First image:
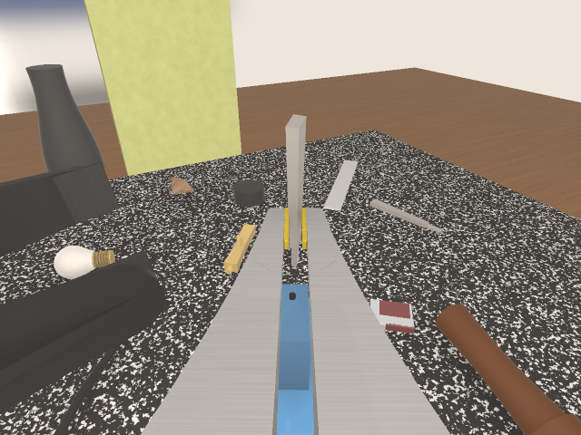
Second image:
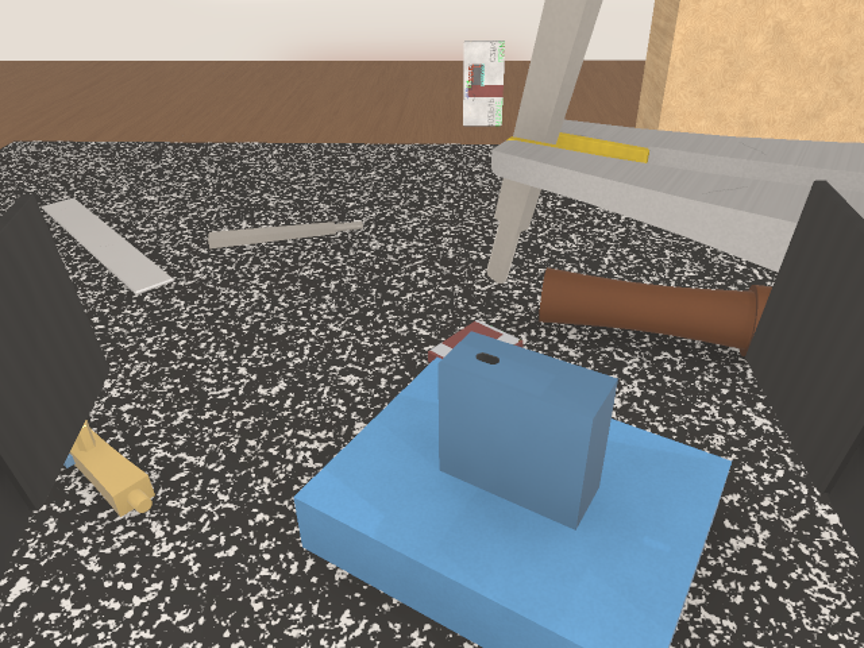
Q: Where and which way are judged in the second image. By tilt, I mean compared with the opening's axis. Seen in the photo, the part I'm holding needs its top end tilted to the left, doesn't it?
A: Yes

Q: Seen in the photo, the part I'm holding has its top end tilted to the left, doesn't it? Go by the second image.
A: No

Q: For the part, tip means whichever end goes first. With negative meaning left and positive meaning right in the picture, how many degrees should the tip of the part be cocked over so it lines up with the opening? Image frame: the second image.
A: 10.9°

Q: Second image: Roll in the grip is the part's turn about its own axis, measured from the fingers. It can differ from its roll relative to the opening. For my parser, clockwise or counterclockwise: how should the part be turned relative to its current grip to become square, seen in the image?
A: counterclockwise

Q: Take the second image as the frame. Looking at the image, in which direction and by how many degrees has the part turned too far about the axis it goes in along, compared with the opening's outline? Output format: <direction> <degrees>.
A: clockwise 16.9

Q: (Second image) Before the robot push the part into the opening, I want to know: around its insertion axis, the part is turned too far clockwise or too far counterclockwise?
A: Too far clockwise

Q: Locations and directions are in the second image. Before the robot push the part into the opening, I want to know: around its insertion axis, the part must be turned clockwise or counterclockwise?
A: Counterclockwise

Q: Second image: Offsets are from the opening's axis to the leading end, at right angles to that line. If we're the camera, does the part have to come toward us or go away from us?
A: toward us

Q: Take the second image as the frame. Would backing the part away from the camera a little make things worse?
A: Yes

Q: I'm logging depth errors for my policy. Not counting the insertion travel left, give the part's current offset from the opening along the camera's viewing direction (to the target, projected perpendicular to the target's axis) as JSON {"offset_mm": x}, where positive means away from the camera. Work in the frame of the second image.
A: {"offset_mm": 1}

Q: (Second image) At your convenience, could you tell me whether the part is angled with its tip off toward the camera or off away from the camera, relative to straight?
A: Away

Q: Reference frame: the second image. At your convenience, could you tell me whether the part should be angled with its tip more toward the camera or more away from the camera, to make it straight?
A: Toward

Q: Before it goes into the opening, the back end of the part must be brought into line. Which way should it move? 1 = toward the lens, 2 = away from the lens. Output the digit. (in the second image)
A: 2

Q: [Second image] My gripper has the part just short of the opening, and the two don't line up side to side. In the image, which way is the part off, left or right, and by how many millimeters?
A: Right, 1 mm
